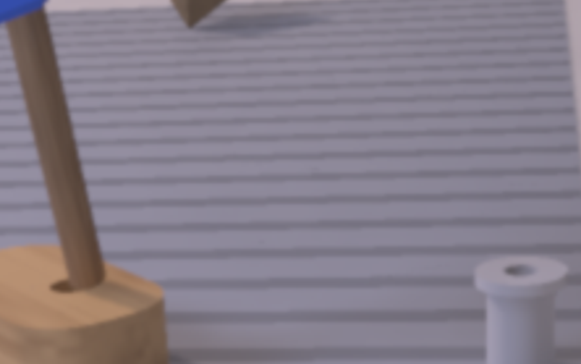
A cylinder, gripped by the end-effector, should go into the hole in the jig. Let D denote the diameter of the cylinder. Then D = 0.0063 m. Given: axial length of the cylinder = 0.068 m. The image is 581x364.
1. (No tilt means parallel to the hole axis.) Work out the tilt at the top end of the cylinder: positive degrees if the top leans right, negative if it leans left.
-7°
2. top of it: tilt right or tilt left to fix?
right
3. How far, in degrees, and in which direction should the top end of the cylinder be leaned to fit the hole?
7° to the right
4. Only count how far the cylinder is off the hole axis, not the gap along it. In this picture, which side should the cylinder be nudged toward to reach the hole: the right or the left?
It should be nudged toward the left.
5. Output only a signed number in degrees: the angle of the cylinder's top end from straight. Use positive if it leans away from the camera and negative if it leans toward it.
-18
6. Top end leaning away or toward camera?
toward
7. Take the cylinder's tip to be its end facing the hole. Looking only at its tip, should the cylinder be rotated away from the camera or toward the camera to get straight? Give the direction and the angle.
Toward the camera, 18°
